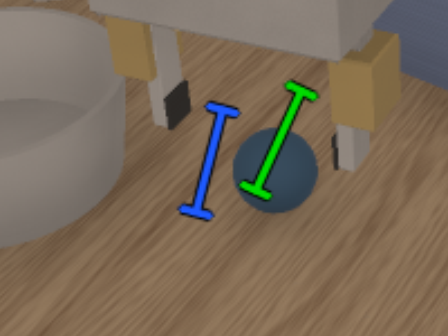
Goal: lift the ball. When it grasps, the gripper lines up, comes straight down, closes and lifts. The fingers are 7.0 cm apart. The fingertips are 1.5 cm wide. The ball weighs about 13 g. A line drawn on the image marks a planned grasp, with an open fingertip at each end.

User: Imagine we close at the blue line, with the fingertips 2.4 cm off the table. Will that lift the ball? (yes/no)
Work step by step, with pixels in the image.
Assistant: Open fingertips: (195, 212) and (222, 109)
Way in: clear.
Between the pads: nothing. They close 0.3 cm to the side of it.
Answer: no
